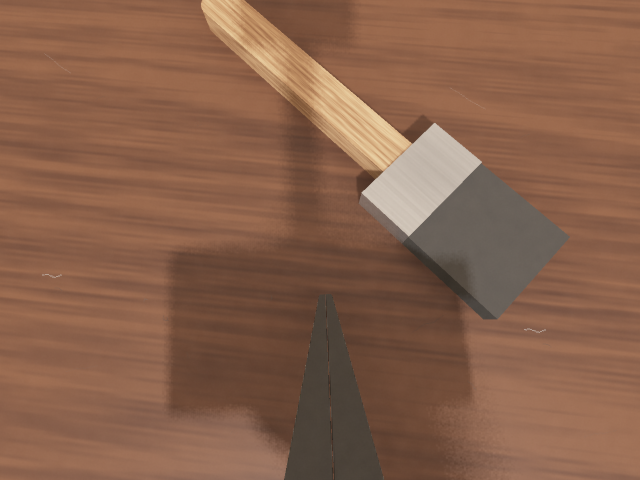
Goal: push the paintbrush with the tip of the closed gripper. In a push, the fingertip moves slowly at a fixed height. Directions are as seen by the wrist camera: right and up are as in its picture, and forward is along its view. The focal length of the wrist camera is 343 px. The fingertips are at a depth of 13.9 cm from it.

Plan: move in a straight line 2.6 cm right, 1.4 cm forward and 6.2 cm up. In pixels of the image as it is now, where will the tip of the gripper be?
(384, 154)

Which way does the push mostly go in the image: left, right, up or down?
up

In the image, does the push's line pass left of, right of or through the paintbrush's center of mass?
Through it

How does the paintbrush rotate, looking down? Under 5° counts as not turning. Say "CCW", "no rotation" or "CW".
no rotation
